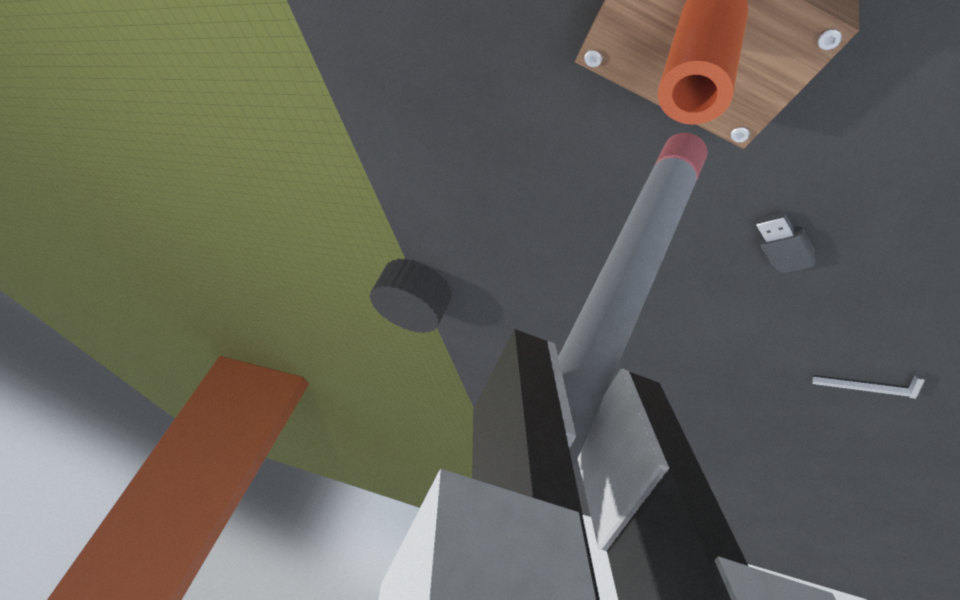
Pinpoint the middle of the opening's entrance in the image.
(694, 94)
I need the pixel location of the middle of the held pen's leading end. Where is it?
(686, 148)
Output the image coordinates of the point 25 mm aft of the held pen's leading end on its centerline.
(657, 211)
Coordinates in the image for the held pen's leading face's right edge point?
(703, 152)
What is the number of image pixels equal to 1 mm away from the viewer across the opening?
3.2
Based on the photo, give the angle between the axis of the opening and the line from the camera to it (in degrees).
34
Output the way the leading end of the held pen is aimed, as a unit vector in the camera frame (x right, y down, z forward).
[0.46, -0.72, 0.53]
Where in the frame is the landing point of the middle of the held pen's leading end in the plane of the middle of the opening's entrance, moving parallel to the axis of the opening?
(701, 84)
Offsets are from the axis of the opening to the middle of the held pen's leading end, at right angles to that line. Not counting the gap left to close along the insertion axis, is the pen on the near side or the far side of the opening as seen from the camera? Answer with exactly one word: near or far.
near
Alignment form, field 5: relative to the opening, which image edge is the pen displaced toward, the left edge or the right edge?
Right edge
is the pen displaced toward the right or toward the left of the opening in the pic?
toward the right
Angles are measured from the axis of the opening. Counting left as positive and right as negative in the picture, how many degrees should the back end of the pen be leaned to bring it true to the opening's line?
-7°
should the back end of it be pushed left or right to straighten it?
right
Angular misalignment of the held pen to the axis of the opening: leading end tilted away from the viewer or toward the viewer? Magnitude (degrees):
3 deg away
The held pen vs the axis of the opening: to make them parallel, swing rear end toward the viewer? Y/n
no
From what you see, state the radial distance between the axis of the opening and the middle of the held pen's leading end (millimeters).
3.4
